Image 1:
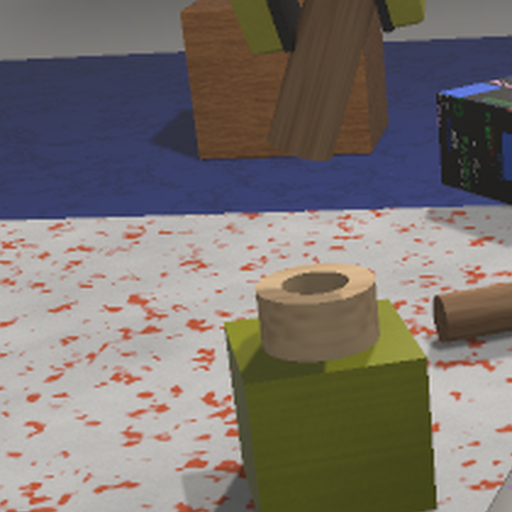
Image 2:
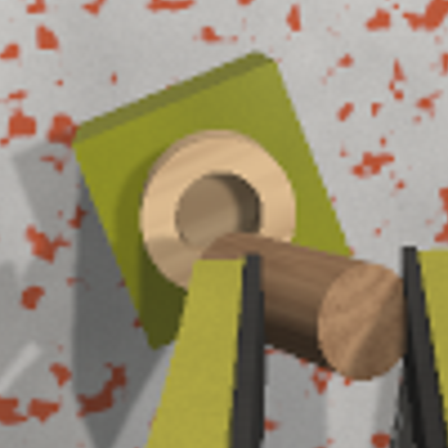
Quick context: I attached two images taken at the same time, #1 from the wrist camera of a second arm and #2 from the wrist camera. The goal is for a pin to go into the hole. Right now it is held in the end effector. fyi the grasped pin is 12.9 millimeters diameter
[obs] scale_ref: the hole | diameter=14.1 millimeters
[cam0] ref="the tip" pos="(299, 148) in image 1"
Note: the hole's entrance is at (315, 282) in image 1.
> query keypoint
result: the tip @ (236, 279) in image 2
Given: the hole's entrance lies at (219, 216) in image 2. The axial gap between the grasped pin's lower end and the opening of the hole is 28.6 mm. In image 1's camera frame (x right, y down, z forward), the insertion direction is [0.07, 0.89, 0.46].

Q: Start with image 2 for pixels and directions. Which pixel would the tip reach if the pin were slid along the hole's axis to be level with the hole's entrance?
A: (222, 239)
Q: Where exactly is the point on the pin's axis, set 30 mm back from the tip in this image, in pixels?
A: (343, 314)
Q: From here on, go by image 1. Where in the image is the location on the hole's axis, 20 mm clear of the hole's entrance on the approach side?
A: (305, 186)
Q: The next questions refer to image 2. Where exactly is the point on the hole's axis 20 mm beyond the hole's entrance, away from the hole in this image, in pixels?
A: (228, 240)
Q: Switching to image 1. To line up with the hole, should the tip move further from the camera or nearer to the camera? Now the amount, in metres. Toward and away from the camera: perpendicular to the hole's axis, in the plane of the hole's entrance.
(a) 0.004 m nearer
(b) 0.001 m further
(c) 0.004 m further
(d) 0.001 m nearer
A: c
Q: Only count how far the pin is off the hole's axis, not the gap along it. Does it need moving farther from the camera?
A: Yes.
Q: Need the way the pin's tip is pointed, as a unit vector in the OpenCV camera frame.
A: [-0.29, 0.85, 0.44]
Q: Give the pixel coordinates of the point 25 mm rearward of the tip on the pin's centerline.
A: (334, 20)
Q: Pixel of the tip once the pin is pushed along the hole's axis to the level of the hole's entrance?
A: (314, 289)
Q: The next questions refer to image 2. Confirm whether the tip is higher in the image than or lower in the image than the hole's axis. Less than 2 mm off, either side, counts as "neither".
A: lower
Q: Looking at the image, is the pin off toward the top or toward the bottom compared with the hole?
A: It's off toward the bottom of the image.
